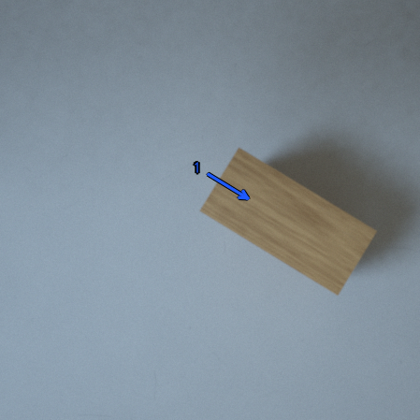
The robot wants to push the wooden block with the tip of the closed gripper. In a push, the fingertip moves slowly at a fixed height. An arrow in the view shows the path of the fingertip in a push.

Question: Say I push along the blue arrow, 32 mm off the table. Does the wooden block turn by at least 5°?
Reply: No.
